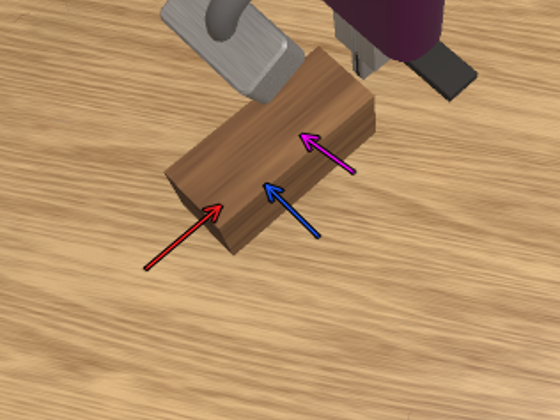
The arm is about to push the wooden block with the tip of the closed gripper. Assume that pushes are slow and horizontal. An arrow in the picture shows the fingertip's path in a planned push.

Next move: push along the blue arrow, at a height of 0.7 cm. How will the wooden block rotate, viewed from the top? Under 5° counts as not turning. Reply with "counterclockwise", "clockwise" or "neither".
clockwise
